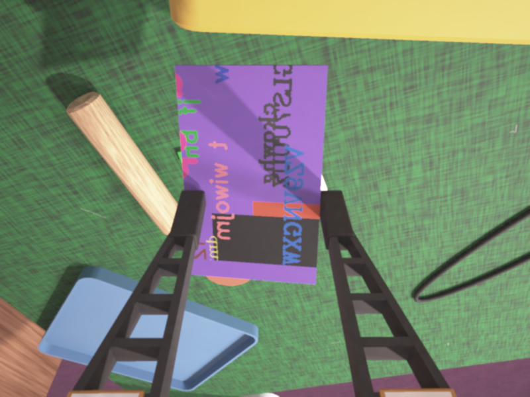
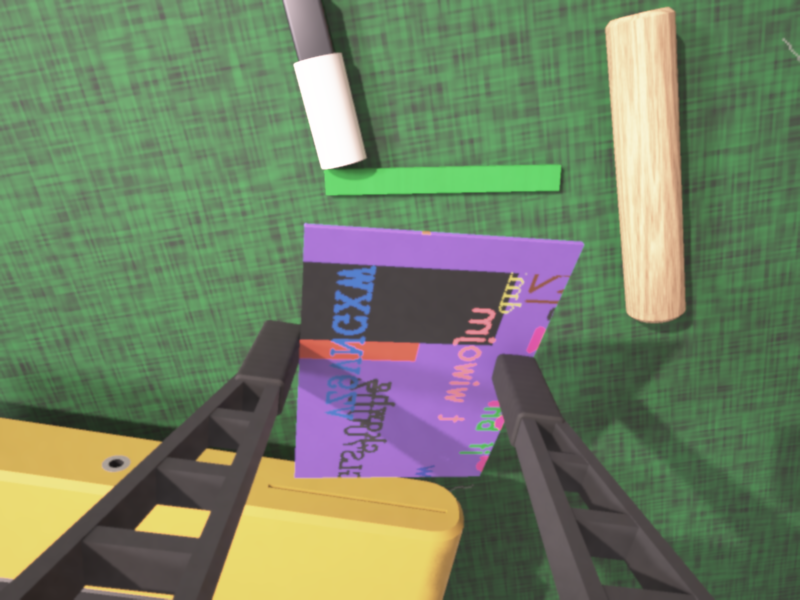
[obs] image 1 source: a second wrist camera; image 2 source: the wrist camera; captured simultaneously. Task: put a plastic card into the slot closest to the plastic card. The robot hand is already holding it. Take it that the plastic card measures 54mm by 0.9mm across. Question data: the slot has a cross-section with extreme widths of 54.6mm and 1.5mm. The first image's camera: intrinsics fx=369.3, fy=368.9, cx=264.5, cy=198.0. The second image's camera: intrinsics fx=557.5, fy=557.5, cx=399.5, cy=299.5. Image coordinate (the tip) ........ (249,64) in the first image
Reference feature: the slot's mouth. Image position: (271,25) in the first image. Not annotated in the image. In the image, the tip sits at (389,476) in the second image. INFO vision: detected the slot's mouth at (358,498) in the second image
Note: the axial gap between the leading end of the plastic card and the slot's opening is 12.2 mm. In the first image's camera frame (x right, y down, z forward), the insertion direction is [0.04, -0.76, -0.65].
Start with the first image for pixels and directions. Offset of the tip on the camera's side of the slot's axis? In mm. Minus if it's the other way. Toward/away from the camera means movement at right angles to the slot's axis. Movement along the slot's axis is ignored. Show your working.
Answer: The first image: tip at (249,64), slot at (271,25)
The second image: tip at (389,476), slot at (358,498)
Let g be the gap along the axis, d the offset away from the first image's camera, and s the offset to the right in the first image
s ≈ -7.2 mm
In the first image it looks 12.7 mm out along the axis: 0.96 g - 0.26 d - 0.01 s = 12.7
In the second image it looks 7.7 mm out along the axis: 0.76 g + 0.64 d - 0.05 s = 7.7
Solving: g = 12.3 mm, d = -3.1 mm
Answer: +3.1
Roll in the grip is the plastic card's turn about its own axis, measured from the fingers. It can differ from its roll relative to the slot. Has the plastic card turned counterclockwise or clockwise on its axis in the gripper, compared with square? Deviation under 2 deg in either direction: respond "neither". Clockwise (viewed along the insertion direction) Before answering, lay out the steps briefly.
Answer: Across its tip, its midline runs from (178,64) to (323,64)
Square in the fingers, that would run from (175,64) to (322,65)
So it's rolled about 8° counterclockwise
Answer: Counterclockwise
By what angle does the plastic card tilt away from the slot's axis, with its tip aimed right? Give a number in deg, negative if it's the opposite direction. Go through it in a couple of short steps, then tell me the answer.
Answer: Tip at (249,64)
50 mm back along its center line: (250,199)
If it were straight, that would be at (248,178)
The difference has a component of 4.0 px right
At about 2.41 px/mm, that's 4.0 / 2.41 = 1.7 mm
Its tail end leans asin(1.7 / 50) = 2° that way, so its tip points left
Answer: -2
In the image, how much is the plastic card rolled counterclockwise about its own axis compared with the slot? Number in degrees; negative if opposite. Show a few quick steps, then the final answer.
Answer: Across its tip, its midline runs from (178,64) to (323,64)
Matched to the slot, that would run from (175,64) to (322,65)
So it's rolled about 8° counterclockwise
Answer: +8
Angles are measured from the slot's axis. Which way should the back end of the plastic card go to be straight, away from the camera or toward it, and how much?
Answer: Away from the camera, 21 degrees.
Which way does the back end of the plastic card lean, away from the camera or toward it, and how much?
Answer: Toward the camera, 21 degrees.
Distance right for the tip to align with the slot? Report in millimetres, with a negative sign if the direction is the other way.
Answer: +7.2
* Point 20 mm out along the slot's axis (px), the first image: (268,83)
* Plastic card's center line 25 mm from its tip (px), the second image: (402,425)
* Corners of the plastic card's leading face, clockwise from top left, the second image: (299,475), (474,473), (474,476), (299,478)
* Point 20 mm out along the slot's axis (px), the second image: (369,443)
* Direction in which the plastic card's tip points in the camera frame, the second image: [-0.15, 0.74, 0.66]
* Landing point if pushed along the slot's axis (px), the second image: (381,509)
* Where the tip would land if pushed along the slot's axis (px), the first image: (249,27)
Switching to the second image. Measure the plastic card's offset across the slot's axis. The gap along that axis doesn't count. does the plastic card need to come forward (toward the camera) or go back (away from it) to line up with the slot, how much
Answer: back, 2.3 mm
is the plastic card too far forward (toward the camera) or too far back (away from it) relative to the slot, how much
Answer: too far forward, 2.3 mm
